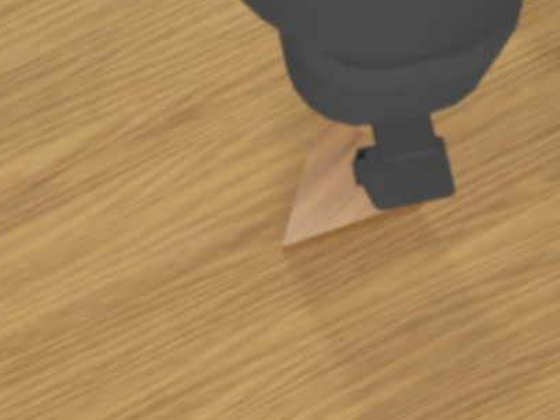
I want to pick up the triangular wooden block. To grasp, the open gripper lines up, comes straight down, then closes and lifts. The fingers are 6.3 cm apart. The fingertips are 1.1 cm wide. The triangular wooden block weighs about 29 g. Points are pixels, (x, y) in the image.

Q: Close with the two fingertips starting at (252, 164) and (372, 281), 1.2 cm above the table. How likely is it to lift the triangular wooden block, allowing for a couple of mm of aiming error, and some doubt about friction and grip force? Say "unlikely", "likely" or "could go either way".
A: could go either way
